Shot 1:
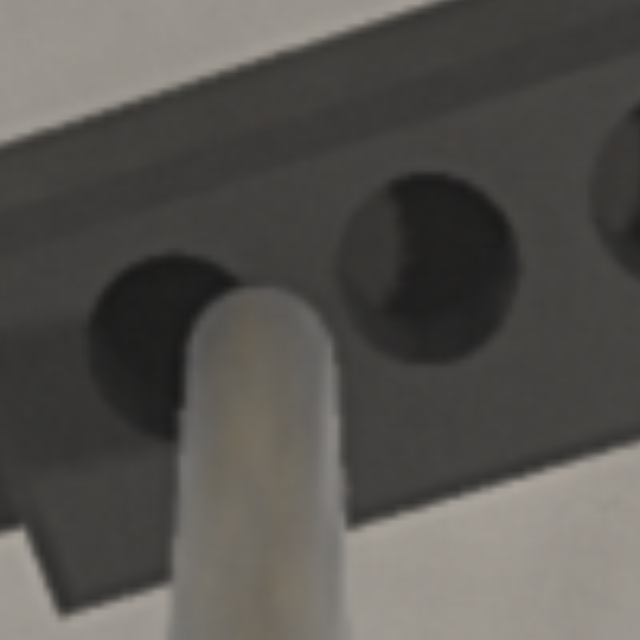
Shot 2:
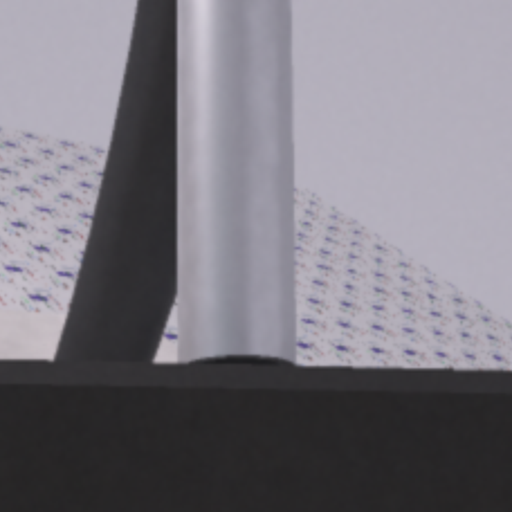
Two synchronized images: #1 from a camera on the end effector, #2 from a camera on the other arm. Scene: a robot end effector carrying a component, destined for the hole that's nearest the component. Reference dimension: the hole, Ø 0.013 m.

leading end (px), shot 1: (261, 362)
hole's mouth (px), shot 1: (178, 349)
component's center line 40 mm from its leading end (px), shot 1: (259, 584)
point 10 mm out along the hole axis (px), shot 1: (175, 395)
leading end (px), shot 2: (236, 369)
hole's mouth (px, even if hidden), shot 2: (305, 391)
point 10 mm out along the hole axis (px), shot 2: (303, 277)
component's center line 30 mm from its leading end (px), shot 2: (234, 44)
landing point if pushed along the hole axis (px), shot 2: (237, 395)
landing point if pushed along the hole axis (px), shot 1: (261, 352)
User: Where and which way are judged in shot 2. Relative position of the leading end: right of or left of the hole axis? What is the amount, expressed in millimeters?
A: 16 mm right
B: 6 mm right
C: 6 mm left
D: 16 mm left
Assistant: C
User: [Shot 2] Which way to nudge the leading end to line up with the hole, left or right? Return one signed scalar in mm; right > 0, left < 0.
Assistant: 6
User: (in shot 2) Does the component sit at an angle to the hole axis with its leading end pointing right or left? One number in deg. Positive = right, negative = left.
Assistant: 0
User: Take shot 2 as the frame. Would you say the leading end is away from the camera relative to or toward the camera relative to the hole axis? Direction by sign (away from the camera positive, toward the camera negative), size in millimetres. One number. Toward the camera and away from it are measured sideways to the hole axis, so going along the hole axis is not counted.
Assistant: 1
